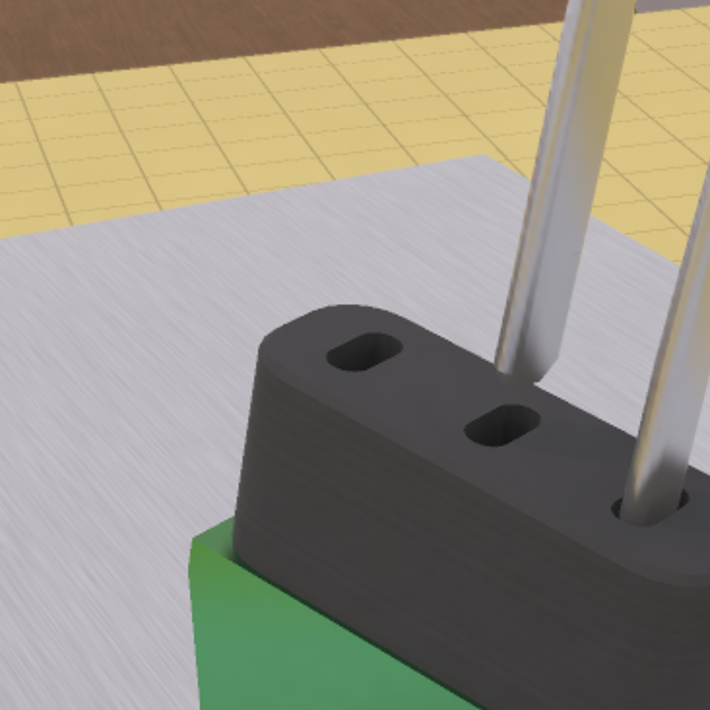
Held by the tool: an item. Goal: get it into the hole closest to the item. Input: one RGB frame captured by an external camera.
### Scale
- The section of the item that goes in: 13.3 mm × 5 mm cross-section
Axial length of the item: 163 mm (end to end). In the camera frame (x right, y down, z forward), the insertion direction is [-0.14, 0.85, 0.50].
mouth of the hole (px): (503, 425)
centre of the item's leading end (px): (521, 381)
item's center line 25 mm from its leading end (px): (550, 244)
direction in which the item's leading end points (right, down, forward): [-0.15, 0.85, 0.50]
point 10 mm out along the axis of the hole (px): (513, 372)
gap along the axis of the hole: 9 mm
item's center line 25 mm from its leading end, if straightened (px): (549, 244)
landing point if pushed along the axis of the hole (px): (512, 429)
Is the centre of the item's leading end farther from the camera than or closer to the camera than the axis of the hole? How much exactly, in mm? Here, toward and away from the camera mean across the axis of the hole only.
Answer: 1 mm closer
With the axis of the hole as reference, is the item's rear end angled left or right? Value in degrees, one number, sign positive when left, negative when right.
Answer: -1
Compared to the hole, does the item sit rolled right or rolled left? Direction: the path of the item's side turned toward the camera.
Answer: left
